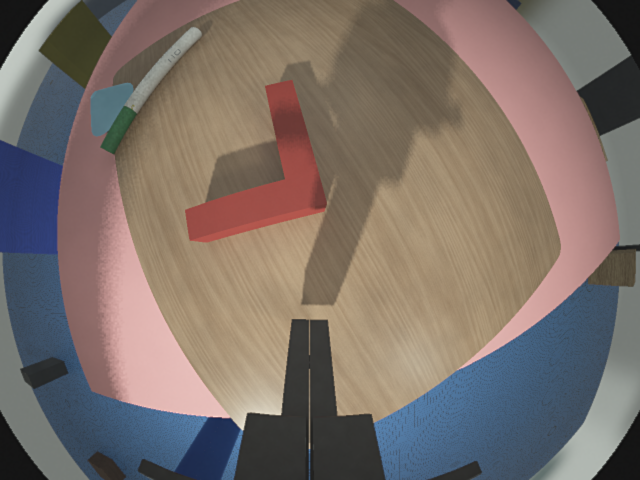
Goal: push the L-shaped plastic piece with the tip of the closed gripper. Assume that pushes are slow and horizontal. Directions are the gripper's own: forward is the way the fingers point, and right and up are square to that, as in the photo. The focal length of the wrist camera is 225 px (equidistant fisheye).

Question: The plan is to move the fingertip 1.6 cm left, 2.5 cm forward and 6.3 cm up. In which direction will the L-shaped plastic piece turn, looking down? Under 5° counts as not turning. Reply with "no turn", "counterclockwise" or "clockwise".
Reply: no turn

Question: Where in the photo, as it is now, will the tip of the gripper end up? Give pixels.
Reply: (281, 199)

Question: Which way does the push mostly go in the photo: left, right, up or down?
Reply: up

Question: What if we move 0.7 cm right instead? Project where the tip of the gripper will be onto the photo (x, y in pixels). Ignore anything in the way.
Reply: (322, 327)

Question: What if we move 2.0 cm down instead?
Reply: (309, 351)

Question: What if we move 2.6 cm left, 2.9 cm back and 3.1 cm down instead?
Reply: (260, 400)
